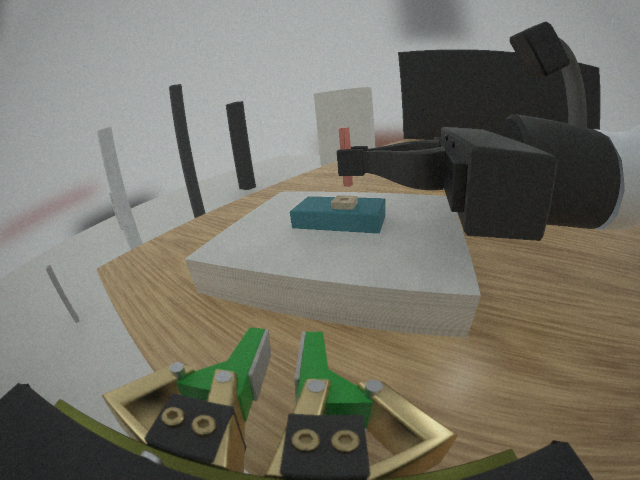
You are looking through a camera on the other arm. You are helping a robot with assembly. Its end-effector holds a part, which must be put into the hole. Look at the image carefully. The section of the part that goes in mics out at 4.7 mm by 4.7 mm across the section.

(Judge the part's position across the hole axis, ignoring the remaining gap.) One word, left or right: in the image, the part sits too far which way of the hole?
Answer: right

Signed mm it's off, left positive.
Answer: -3 mm

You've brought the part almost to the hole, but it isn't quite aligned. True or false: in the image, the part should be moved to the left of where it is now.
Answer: True
